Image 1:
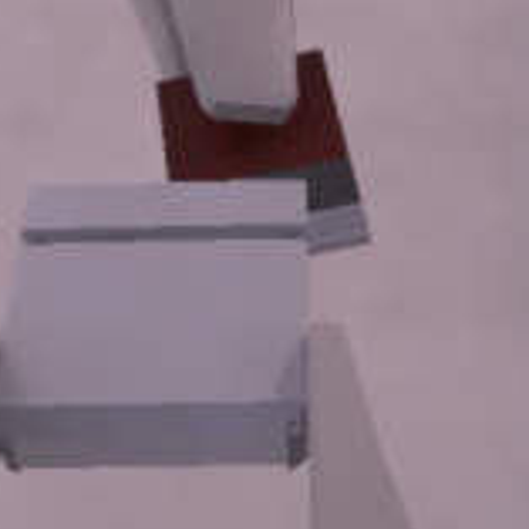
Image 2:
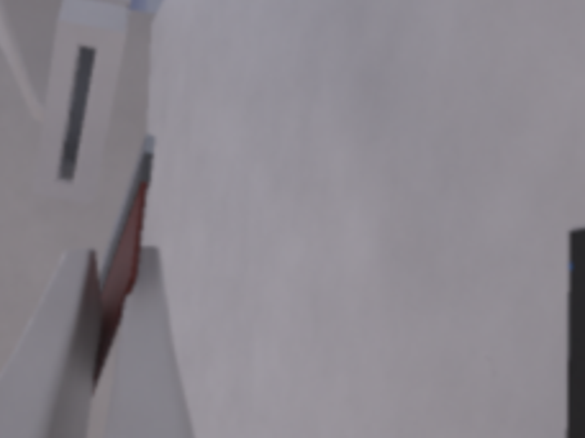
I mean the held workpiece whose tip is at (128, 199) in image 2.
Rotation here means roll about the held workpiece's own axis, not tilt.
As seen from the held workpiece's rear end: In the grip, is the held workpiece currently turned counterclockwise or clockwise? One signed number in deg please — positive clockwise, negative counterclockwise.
22
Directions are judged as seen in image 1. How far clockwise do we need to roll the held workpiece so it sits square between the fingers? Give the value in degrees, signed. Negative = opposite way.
22
